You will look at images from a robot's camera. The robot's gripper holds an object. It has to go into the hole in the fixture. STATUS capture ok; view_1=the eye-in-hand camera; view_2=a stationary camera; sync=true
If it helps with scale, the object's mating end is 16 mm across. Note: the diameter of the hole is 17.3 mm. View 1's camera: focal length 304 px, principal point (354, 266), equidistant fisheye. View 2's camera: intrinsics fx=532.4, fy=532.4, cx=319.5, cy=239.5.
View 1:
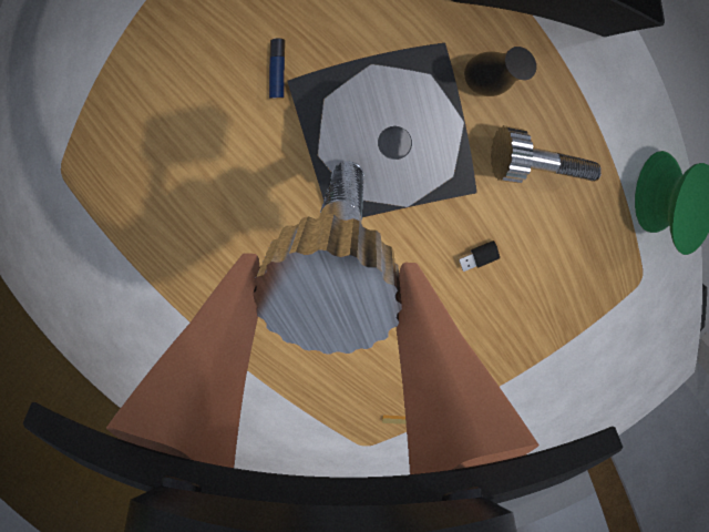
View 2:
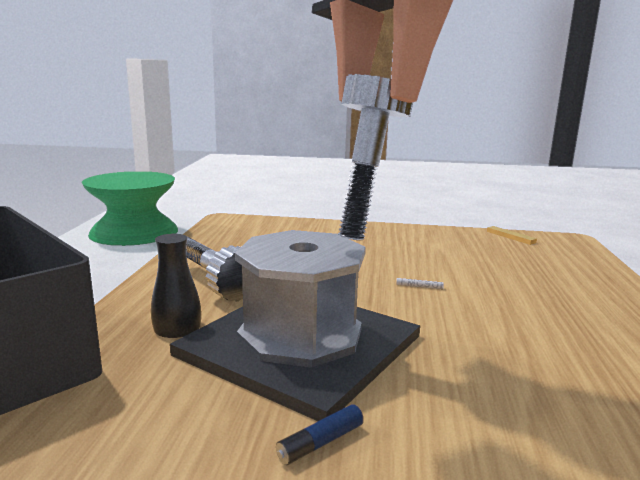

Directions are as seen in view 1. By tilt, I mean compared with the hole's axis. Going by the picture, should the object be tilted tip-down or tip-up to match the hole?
tip-down
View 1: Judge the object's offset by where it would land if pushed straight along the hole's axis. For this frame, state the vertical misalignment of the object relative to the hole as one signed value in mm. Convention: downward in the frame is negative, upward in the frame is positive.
-16 mm
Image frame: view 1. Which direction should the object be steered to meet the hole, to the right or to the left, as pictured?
It should be steered to the right.
